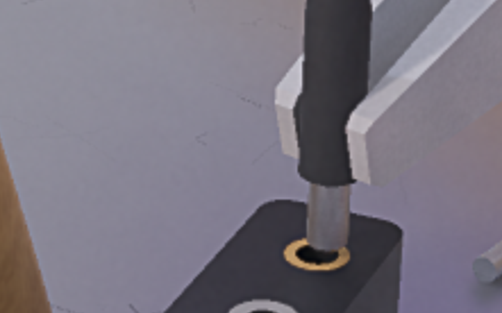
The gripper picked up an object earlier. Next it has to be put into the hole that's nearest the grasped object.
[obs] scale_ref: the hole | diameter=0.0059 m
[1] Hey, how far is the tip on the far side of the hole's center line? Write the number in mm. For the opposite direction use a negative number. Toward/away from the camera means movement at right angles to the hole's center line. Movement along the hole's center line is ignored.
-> 0
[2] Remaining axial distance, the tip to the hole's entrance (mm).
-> 2 mm
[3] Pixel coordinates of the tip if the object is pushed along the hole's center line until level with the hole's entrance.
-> (326, 255)
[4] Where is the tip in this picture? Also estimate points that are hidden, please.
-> (326, 245)
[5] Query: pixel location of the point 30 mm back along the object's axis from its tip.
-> (337, 38)
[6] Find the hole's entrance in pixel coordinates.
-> (317, 254)
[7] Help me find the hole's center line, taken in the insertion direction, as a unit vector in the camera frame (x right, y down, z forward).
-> [0.01, 0.89, 0.46]
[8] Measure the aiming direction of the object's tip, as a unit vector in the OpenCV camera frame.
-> [0.00, 0.89, 0.45]
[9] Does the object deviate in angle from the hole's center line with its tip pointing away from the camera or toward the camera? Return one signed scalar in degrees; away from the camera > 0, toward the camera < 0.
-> 0
